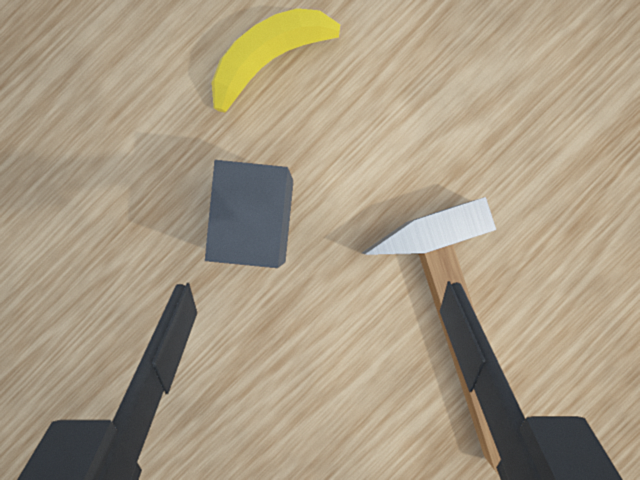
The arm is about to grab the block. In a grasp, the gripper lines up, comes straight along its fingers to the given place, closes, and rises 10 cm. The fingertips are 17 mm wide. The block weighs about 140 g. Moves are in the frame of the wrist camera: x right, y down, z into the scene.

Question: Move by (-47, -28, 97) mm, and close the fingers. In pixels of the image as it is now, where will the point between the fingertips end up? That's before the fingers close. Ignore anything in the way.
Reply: (249, 232)

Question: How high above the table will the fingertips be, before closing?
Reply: 38 mm

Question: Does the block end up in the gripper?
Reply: Yes

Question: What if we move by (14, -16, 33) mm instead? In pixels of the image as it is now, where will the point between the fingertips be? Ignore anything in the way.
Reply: (346, 254)

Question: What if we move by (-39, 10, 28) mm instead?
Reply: (237, 308)
